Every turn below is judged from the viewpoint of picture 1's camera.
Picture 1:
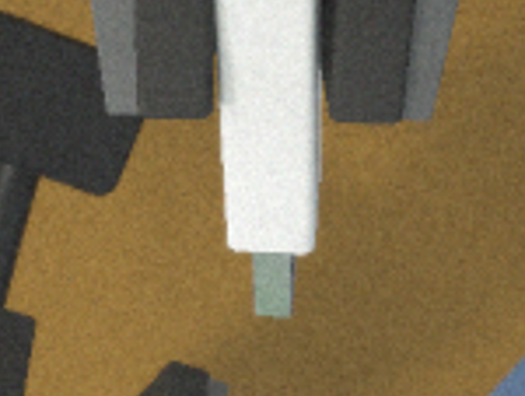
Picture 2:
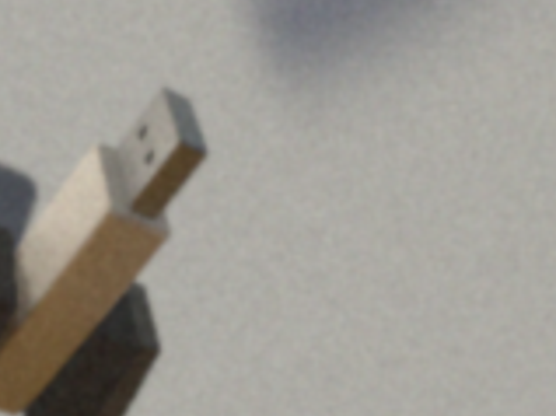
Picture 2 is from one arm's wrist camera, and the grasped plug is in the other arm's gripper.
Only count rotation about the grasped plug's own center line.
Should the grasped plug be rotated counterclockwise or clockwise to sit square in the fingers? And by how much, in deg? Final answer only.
6° counterclockwise
